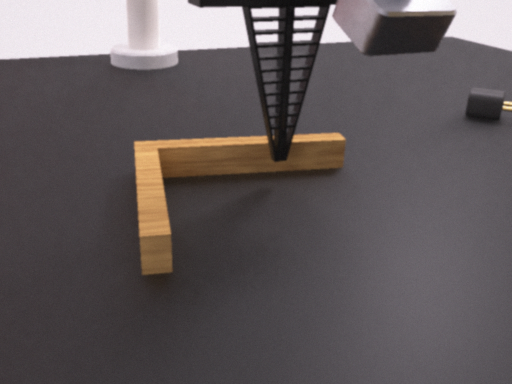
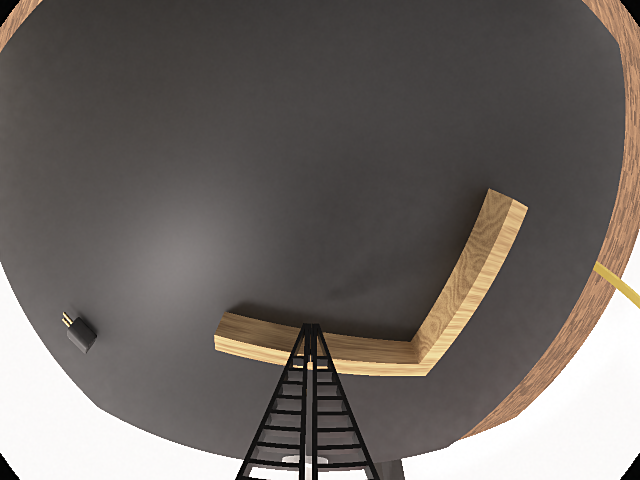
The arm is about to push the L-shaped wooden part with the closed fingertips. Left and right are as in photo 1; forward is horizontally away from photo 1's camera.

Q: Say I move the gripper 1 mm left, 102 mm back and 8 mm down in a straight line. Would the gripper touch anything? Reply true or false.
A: false
